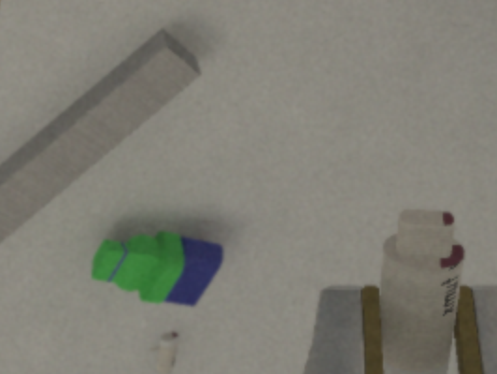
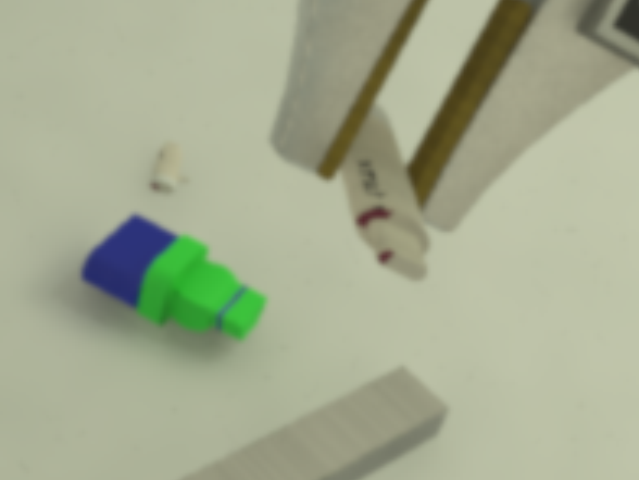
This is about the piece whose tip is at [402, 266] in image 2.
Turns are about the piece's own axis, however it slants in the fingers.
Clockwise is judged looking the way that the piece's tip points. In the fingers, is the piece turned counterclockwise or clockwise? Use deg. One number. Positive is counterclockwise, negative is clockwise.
+4

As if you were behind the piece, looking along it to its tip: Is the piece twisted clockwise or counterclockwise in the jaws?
Counterclockwise

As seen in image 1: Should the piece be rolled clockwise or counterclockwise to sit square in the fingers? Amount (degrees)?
4° counterclockwise

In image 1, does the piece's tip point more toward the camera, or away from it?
Toward
